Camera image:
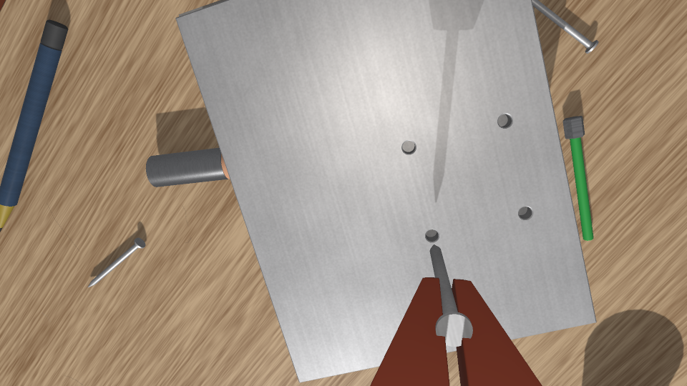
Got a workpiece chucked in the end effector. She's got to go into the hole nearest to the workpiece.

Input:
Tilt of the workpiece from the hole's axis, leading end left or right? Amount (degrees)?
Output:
2° right
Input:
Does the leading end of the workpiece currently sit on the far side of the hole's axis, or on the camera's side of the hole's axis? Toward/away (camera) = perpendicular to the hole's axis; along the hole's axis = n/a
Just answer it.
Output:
far side
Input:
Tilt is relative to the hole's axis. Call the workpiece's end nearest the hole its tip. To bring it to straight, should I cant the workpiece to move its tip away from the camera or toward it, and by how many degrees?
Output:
Tip away from the camera, 2°
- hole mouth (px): (432, 235)
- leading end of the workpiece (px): (434, 245)
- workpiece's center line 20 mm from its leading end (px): (440, 271)
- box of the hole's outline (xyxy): [425, 229, 438, 241]
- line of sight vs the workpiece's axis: 21°
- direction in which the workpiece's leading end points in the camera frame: [0.11, -0.24, 0.96]
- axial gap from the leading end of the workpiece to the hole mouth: 6.9 mm
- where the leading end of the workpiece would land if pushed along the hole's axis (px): (431, 238)
